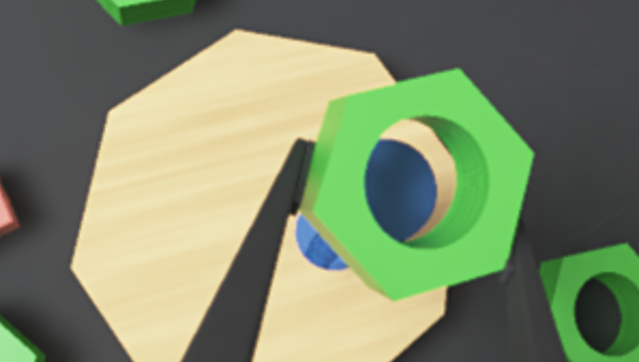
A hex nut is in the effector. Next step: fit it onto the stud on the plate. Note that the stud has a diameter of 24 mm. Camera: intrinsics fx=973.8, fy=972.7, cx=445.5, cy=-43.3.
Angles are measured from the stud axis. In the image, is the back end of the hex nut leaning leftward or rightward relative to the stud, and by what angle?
Rightward, 4°
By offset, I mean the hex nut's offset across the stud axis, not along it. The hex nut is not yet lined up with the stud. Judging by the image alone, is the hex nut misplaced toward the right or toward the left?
Toward the left
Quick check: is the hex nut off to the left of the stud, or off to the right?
It's off to the left.
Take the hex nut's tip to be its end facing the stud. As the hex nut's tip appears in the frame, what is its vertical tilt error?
Tip tilted up
